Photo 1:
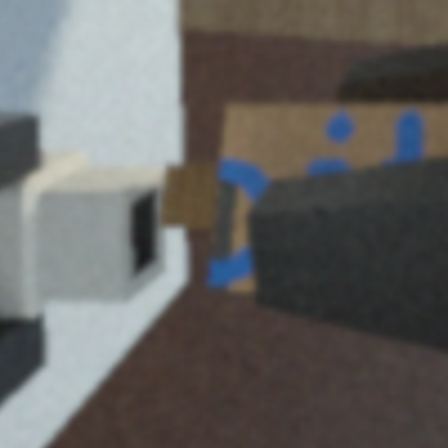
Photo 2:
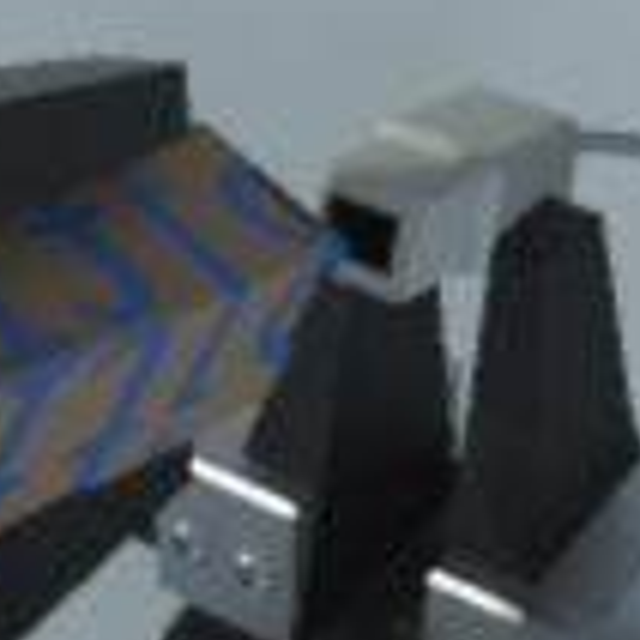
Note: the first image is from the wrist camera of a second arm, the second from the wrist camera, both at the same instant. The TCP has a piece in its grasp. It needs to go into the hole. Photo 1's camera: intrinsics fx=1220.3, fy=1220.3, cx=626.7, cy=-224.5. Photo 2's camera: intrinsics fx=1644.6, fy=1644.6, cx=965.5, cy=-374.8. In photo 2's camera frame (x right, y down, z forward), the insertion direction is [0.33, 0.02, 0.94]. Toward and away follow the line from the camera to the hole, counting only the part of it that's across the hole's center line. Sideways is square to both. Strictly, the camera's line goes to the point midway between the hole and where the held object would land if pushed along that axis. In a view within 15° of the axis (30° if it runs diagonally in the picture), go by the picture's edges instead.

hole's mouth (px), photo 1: (144, 232)
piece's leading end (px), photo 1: (169, 195)
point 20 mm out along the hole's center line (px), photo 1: (325, 235)
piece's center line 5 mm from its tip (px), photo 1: (215, 195)
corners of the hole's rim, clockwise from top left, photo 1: (131, 205), (154, 190), (156, 258), (133, 276)
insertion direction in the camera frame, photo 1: [-0.99, 0.03, 0.11]
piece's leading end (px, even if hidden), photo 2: (297, 233)
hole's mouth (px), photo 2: (358, 233)
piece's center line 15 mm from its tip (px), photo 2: (168, 283)
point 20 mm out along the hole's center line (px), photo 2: (182, 319)
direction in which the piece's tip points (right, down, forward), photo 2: [0.29, 0.09, 0.95]
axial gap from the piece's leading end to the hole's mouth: 3.0 mm
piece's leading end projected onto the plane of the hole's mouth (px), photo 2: (321, 222)
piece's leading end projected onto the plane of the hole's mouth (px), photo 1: (142, 195)
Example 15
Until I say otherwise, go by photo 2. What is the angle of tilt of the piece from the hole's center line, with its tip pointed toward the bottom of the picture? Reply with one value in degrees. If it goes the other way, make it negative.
2.8
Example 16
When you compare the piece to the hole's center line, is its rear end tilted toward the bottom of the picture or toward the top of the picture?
up
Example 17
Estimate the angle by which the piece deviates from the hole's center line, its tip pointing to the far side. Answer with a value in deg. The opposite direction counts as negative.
3.7
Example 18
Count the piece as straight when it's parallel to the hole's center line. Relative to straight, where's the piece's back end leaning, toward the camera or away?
It's leaning toward the camera.
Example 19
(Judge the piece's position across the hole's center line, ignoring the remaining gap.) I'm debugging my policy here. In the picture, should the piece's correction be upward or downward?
Downward
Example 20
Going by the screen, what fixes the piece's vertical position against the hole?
Bring it lower
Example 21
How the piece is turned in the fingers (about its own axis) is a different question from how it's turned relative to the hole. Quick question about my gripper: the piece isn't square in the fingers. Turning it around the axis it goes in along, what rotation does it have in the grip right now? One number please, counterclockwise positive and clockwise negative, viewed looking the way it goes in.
-30.9°
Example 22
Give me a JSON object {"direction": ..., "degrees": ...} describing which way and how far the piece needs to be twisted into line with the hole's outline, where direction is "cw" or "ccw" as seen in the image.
{"direction": "ccw", "degrees": 18.0}
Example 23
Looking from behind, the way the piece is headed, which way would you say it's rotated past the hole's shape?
Clockwise.
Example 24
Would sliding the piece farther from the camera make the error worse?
Yes
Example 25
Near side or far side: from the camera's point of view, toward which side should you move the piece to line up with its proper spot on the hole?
Near side
